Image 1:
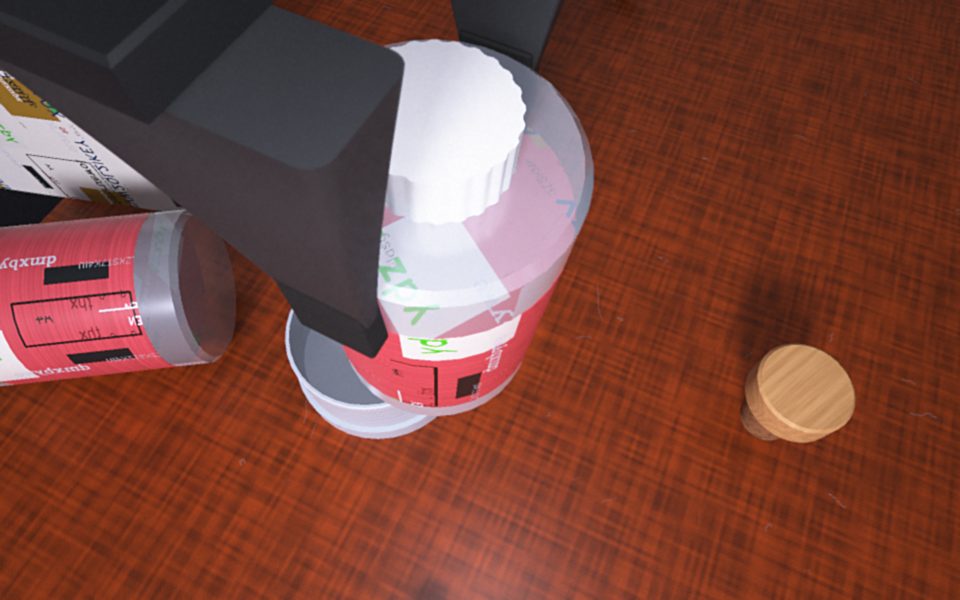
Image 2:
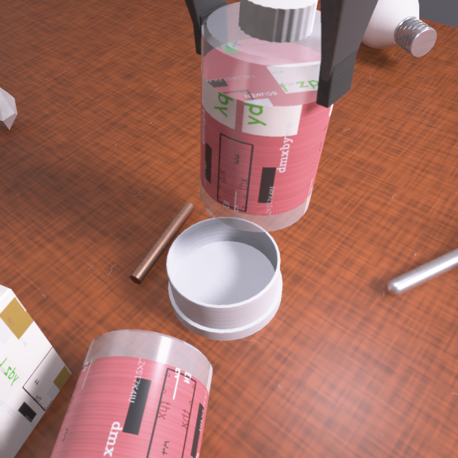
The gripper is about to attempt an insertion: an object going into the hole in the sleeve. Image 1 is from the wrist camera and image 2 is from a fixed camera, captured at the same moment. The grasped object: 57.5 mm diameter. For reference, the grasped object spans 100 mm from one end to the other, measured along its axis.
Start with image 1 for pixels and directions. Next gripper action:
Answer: Swing the object's rear end 2.2° to the left and 5.9° away from the viewer, pivoting on its bottom. Shift the object 20.9 mm to the left and 19.0 mm away from the viewer. Then push it straight in.
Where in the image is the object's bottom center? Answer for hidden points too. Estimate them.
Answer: [437, 325]
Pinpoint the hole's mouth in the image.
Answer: [371, 325]
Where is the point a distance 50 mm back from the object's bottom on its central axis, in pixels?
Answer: [436, 252]
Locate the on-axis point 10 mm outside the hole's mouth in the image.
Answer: [366, 313]
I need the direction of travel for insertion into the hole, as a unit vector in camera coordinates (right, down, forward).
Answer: [0.00, 0.46, 0.89]
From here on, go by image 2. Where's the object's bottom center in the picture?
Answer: [254, 195]
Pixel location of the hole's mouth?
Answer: [222, 258]
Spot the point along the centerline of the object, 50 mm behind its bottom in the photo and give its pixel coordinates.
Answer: [264, 112]
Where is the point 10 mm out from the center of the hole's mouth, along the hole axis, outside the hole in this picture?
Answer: [221, 246]
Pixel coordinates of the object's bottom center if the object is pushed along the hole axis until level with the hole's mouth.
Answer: [254, 226]
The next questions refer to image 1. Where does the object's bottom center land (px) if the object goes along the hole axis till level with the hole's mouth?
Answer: [441, 356]
